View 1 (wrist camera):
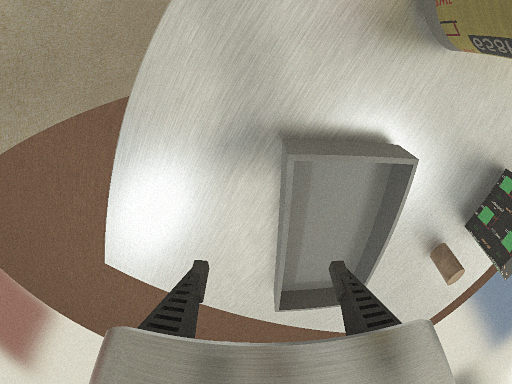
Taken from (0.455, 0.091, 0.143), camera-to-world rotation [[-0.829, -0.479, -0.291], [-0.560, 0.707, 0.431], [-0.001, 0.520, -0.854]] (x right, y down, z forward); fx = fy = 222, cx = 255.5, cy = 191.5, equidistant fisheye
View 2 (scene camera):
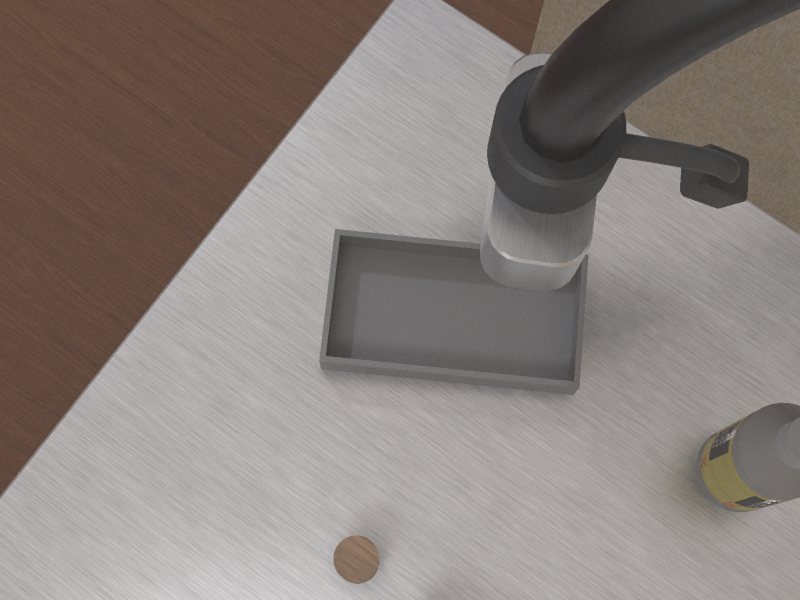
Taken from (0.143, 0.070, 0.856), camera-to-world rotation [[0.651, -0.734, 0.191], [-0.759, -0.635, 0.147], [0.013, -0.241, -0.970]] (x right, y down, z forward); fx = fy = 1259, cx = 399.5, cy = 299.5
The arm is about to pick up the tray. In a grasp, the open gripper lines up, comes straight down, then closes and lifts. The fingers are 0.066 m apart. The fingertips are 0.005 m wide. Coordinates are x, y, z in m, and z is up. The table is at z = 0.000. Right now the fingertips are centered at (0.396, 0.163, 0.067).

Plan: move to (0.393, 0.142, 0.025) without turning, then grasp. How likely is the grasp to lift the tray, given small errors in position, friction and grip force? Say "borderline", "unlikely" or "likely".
borderline

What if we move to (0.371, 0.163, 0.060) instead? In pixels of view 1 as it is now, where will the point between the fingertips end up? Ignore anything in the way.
(303, 271)

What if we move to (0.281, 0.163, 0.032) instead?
(367, 274)

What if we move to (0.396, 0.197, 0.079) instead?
(237, 309)

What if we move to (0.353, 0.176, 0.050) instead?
(308, 276)
